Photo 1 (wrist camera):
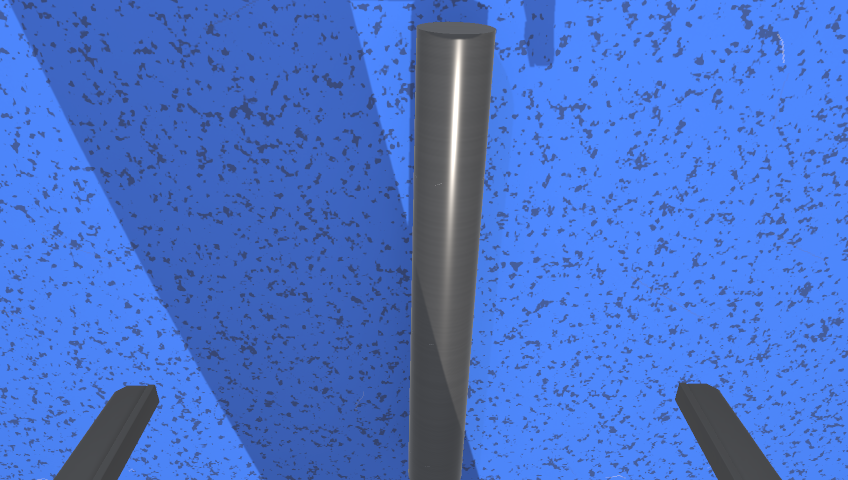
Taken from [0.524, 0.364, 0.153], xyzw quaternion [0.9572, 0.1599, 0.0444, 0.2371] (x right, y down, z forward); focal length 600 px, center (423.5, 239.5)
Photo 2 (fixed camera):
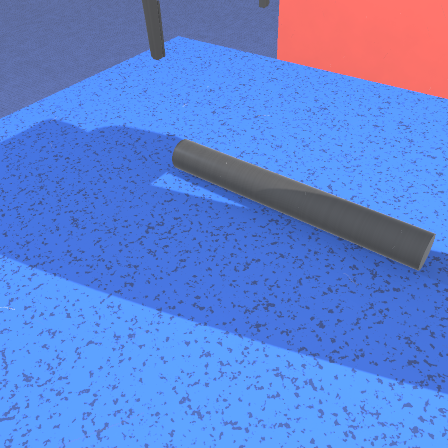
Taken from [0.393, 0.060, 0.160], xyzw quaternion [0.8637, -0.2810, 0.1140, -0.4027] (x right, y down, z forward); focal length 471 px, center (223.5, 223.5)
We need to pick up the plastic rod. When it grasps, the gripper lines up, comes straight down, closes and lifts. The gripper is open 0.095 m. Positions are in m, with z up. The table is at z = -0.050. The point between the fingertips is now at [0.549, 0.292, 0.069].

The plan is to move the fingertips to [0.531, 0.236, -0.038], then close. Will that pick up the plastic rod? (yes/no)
no

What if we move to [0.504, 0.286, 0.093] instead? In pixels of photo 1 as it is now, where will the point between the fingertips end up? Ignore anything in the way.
[100, 463]

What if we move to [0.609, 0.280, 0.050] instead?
[643, 437]

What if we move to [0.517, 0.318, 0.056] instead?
[292, 188]
